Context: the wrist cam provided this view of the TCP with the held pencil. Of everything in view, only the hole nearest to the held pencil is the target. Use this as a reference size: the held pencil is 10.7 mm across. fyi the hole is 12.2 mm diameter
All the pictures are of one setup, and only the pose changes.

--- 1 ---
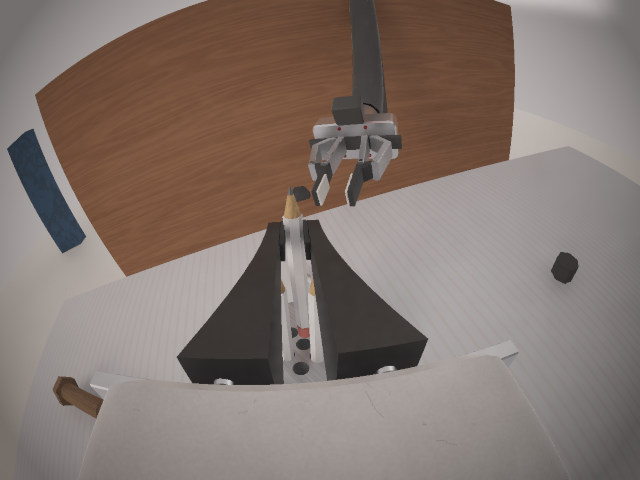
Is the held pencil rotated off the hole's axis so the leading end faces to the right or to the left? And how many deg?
right, 2 degrees
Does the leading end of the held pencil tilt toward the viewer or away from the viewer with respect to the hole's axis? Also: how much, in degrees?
away, 1 degree
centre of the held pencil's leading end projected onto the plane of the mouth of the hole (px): [306, 344]

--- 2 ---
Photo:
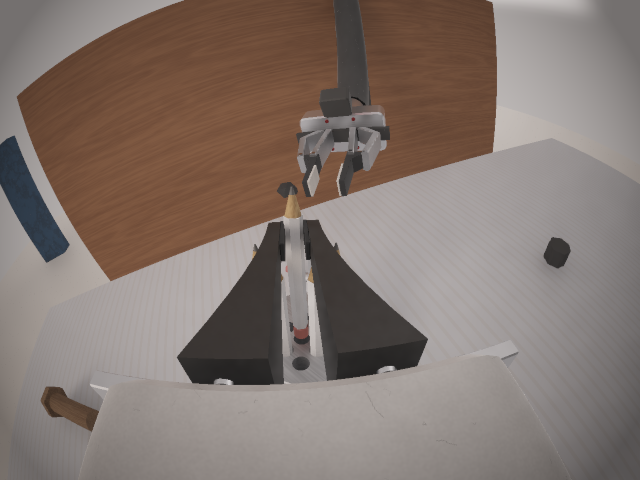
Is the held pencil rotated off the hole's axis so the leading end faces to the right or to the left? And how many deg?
0 degrees
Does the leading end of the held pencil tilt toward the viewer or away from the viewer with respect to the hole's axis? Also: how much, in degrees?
away, 1 degree
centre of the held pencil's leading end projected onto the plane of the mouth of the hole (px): [301, 337]

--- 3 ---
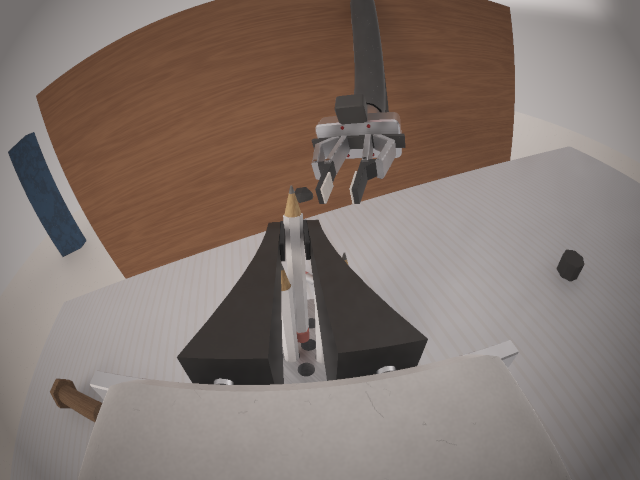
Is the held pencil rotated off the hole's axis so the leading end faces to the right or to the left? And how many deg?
0 degrees
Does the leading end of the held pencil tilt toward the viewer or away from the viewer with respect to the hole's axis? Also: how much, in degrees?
toward, 1 degree
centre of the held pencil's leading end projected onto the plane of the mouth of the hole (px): [302, 346]

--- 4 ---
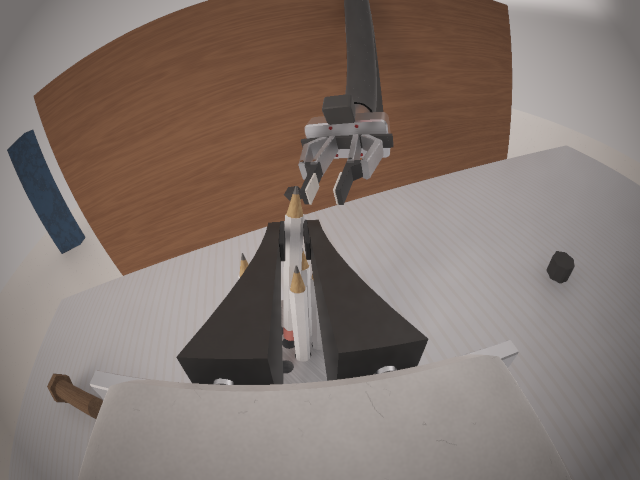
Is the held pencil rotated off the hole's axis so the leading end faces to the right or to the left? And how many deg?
left, 5 degrees
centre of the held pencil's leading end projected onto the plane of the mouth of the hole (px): [291, 346]
